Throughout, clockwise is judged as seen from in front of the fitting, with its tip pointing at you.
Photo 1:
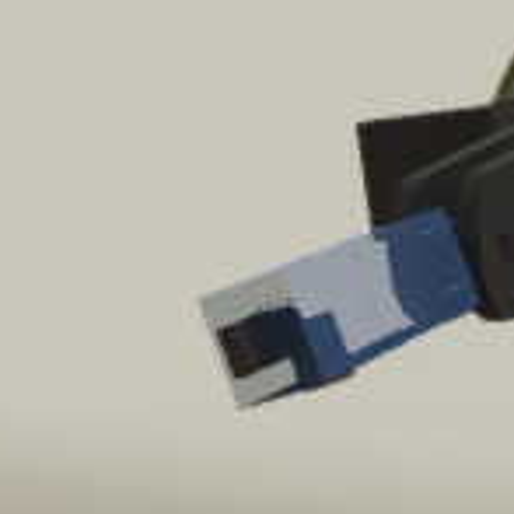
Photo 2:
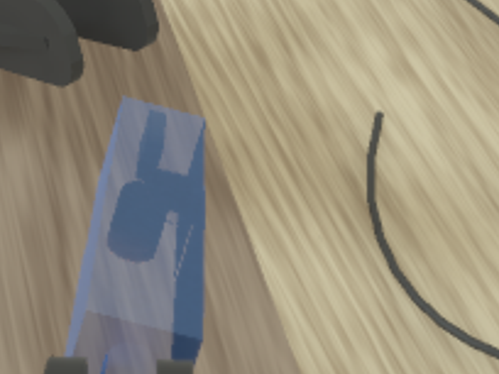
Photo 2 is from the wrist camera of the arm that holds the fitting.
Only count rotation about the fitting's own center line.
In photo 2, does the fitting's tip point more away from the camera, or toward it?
Away
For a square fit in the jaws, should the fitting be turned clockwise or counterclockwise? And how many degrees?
Clockwise, 14.0°
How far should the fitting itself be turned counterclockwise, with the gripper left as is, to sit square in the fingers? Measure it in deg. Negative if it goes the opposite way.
-14.0
